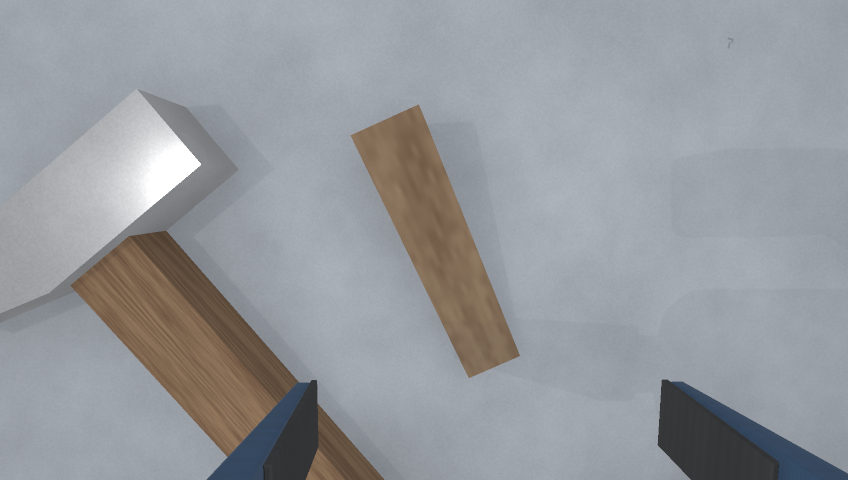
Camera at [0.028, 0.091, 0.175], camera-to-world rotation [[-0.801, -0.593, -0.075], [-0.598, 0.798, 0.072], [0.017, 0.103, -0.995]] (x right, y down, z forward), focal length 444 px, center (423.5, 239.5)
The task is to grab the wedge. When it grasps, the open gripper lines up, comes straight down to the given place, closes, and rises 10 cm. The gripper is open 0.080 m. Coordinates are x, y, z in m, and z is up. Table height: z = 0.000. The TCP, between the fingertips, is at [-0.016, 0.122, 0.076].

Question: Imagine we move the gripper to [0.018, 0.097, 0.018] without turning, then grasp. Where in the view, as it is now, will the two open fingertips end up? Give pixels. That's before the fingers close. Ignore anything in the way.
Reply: [317, 224] and [543, 224]

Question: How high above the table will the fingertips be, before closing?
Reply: 0.018 m

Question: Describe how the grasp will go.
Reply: It's held firmly, and lifts cleanly.
